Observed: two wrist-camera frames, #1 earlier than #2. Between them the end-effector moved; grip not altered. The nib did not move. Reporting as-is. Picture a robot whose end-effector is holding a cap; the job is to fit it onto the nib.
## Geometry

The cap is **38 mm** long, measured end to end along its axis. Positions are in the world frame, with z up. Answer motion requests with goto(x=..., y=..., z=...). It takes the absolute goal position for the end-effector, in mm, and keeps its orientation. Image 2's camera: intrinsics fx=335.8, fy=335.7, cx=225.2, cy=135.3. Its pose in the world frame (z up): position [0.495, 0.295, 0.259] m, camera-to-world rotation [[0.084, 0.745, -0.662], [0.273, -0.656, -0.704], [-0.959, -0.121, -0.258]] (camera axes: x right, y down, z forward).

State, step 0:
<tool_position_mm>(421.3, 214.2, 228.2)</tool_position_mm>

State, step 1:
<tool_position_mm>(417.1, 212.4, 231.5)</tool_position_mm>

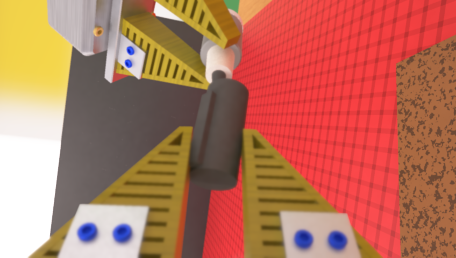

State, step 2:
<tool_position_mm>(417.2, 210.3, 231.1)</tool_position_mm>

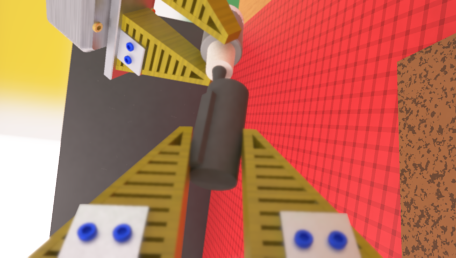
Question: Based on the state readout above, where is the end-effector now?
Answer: (417.2, 210.3, 231.1)
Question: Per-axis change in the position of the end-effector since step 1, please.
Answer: (0.1, -2.1, -0.4)
